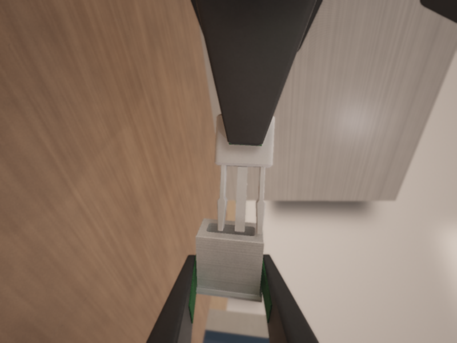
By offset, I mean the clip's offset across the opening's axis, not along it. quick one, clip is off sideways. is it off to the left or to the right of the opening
to the right
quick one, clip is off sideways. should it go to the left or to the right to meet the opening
to the left
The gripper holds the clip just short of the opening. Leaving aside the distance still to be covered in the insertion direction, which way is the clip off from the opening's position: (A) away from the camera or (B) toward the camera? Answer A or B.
B
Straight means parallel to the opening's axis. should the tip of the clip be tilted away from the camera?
yes
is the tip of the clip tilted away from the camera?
no
